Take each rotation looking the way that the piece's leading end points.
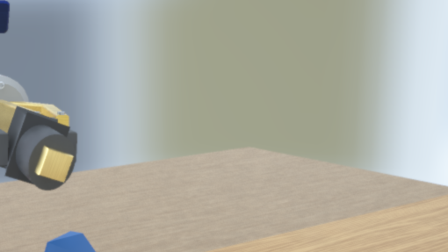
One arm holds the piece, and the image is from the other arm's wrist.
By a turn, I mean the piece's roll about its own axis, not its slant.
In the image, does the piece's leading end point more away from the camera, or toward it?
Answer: Toward

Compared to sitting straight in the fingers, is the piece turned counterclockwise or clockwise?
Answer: Counterclockwise
